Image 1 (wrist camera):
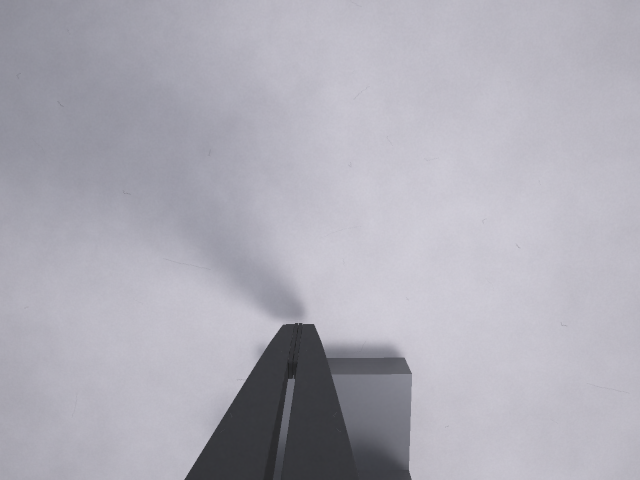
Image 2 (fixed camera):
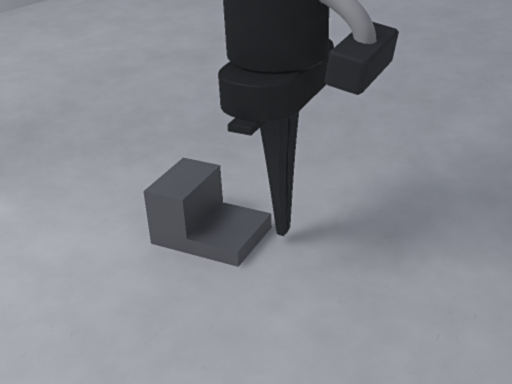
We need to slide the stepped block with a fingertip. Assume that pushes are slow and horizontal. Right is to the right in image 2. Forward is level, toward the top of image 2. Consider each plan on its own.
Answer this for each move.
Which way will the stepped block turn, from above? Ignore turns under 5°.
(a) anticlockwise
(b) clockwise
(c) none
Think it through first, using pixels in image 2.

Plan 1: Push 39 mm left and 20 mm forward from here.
Center of mass: (197, 211)
Path: (283, 232) to (234, 220)
Looking along the push, its line passes 16 mm right of the center of mass.
Pushing on the right turns it counterclockwise.
Answer: a

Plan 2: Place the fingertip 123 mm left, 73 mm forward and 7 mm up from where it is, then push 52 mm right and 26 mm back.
Center of mass: (197, 211)
Path: (138, 184) to (196, 197)
Looking along the push, its line passes 27 mm left of the center of mass.
Pushing on the left turns it clockwise.
Answer: b
